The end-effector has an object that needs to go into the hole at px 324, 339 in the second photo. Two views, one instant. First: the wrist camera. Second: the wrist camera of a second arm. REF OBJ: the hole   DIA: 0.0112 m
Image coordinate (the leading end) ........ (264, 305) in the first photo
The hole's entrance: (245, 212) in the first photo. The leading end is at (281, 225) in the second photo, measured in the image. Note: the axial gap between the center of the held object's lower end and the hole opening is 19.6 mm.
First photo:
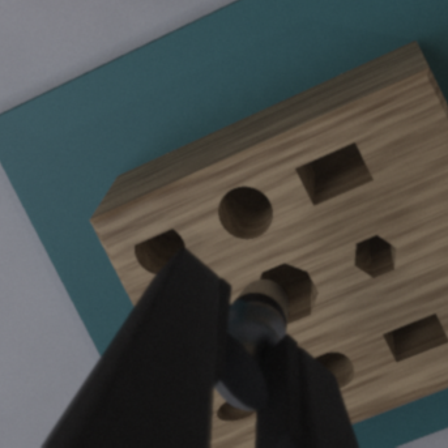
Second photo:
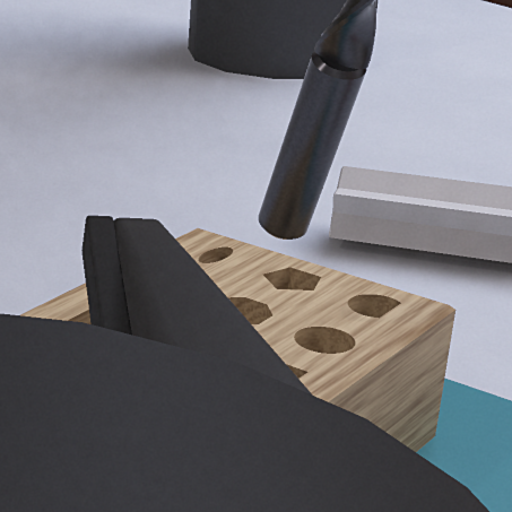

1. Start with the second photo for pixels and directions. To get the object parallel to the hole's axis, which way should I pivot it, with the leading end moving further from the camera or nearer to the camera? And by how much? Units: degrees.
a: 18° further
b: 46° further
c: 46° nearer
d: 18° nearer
d
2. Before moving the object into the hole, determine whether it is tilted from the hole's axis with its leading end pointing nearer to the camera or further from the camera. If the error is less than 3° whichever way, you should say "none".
further
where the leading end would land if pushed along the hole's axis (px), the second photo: (272, 321)
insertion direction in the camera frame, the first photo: [0.14, -0.13, 0.98]
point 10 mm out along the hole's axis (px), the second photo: (330, 290)
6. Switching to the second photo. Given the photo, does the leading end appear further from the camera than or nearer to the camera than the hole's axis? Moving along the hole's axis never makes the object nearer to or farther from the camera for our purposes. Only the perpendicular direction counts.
further
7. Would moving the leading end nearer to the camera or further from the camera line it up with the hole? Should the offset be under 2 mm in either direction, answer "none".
nearer
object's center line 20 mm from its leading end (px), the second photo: (311, 140)
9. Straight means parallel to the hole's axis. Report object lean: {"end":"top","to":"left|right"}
{"end":"top","to":"right"}
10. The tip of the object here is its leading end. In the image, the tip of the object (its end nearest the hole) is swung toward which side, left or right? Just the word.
left
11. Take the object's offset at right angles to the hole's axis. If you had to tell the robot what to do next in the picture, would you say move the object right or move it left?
I'd say move it right.
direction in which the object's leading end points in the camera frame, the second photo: [-0.13, 0.69, 0.71]
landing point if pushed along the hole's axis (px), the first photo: (269, 262)
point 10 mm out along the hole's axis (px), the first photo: (241, 231)
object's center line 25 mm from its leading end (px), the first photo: (258, 317)
